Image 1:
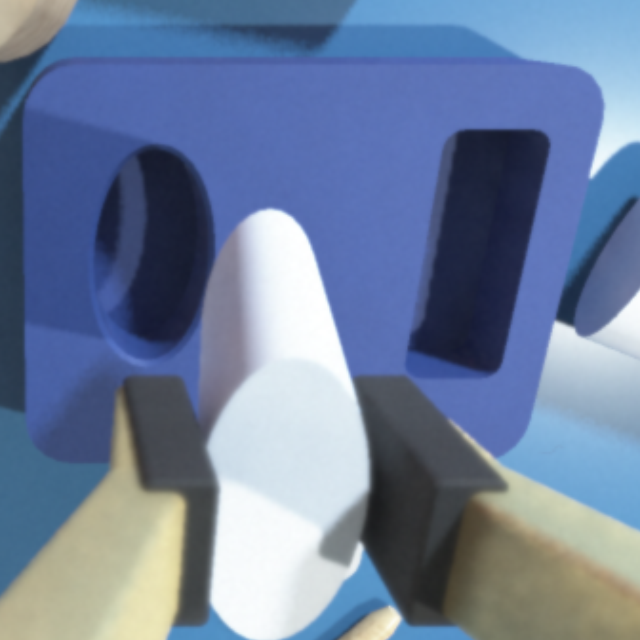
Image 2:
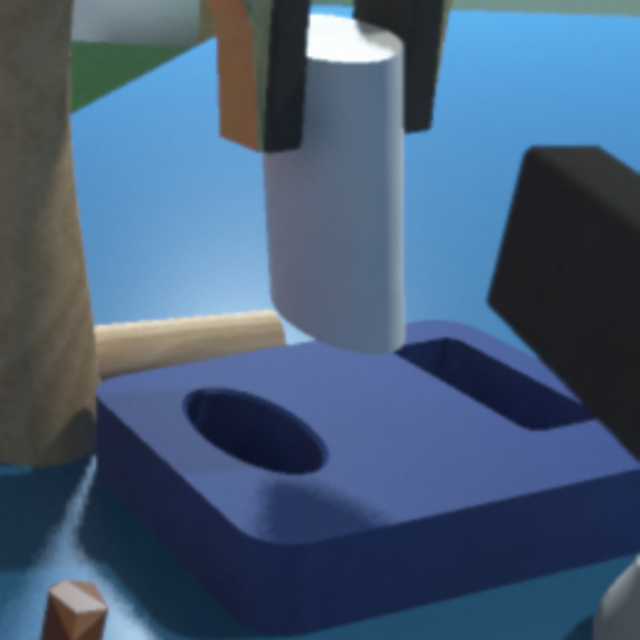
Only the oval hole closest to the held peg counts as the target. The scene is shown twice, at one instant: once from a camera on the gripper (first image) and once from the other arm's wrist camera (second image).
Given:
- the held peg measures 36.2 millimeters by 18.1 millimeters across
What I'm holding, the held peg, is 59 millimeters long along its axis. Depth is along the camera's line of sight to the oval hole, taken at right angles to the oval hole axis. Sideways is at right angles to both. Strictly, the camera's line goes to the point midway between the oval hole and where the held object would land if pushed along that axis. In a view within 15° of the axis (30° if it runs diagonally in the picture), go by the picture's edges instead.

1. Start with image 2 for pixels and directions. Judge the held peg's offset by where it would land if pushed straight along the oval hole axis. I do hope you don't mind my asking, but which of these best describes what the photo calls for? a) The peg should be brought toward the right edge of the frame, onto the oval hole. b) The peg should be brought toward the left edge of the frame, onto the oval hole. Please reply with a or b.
b
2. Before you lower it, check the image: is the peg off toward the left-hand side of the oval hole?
No
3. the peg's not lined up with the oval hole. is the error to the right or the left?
to the right
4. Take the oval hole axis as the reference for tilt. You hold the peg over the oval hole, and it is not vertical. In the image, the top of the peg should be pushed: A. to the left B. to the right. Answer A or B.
B
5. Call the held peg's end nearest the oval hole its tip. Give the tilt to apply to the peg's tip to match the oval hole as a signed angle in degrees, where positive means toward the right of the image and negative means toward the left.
-5°
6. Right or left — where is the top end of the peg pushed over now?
It is pushed over to the left.
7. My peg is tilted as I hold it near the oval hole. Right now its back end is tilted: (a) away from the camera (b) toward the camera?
b
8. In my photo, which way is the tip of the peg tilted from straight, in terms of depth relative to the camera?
Away from the camera
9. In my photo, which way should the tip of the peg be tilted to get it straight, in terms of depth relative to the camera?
Toward the camera
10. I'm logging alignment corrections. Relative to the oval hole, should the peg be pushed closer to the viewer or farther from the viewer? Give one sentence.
It should be pushed closer to the viewer.
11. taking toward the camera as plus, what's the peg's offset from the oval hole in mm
-5.6 mm
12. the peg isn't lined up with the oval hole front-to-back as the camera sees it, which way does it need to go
forward, toward the camera
